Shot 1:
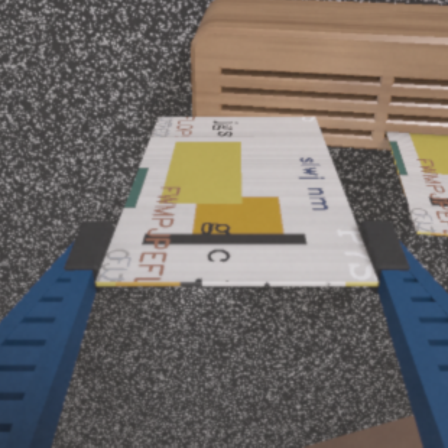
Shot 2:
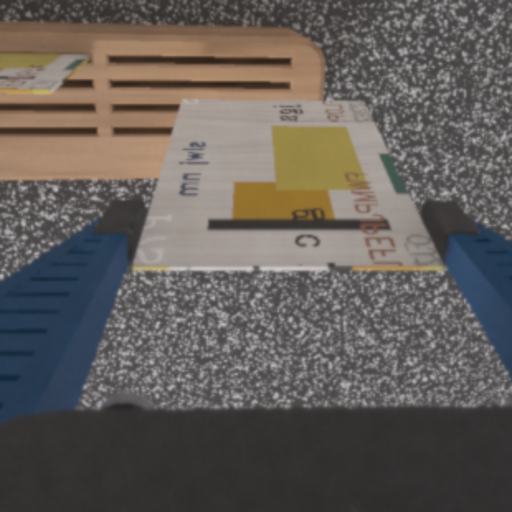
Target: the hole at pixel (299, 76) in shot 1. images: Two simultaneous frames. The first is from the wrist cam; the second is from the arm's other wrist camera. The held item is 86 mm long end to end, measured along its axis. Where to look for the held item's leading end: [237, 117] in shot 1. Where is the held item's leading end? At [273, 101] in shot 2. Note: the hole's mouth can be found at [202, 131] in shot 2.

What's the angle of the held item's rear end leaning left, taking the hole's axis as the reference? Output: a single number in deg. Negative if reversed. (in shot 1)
-5
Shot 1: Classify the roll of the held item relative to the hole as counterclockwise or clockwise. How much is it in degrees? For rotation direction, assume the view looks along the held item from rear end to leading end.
1 deg counterclockwise
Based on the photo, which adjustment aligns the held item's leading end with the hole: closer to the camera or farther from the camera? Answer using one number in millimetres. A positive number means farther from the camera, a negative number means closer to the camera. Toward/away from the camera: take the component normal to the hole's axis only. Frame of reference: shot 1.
-13
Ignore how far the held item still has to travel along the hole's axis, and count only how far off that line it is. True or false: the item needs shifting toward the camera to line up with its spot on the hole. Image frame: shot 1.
True
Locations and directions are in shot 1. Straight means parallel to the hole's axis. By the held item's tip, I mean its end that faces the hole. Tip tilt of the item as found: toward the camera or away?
As found, the tip is tilted 8° away from the camera.
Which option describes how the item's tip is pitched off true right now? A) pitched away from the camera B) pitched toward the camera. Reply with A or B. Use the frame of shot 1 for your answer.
A
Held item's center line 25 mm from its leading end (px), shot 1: [237, 148]
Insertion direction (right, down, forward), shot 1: [0.09, -0.47, 0.88]
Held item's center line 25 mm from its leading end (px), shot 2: [276, 133]
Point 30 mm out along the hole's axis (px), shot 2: [204, 158]
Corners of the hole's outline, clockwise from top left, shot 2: [113, 127], [289, 127], [288, 134], [113, 135]
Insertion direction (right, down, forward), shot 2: [-0.12, -0.38, 0.92]
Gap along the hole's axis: 11 mm
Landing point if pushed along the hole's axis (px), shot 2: [269, 94]
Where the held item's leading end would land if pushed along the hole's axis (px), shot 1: [239, 103]
